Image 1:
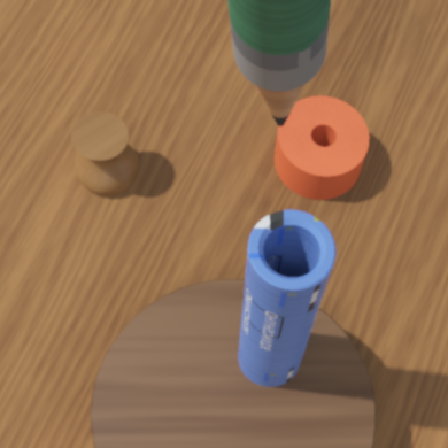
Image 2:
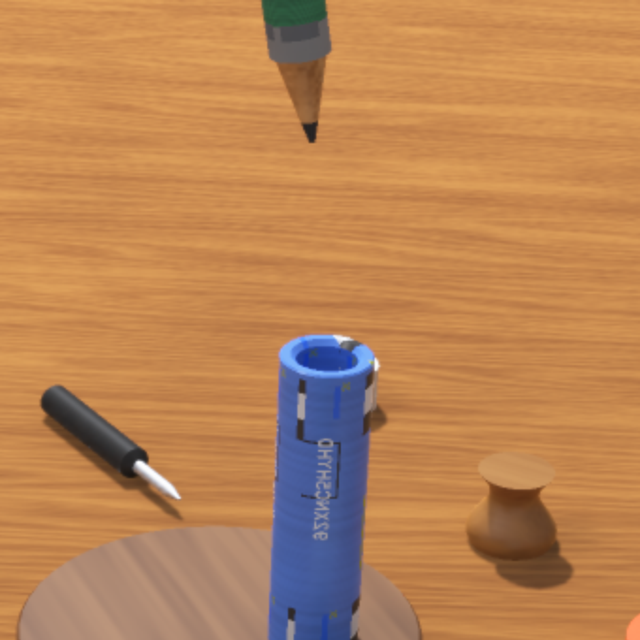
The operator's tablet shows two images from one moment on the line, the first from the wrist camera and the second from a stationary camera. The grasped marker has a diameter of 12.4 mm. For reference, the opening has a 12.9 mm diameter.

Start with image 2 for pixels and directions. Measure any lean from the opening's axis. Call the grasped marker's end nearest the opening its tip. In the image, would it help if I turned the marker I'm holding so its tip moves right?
No

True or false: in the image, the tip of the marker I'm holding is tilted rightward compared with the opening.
True

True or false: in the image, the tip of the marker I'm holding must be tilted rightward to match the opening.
False

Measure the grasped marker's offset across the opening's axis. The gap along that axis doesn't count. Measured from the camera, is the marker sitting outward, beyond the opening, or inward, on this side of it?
Outward

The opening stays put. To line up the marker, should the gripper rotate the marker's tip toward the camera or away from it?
Rotate the tip 1.6° away from the camera.

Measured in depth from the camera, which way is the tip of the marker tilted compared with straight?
Toward the camera

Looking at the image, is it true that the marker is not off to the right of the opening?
Yes

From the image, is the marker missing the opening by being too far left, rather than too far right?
Yes

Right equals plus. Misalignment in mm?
-5.2 mm
